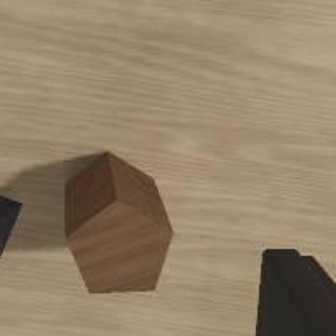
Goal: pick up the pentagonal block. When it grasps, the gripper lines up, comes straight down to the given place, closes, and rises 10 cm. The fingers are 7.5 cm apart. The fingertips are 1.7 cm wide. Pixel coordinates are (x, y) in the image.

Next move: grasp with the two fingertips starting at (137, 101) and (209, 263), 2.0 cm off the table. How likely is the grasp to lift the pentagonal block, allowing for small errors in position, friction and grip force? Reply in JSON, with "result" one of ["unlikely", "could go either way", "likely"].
{"result": "unlikely"}
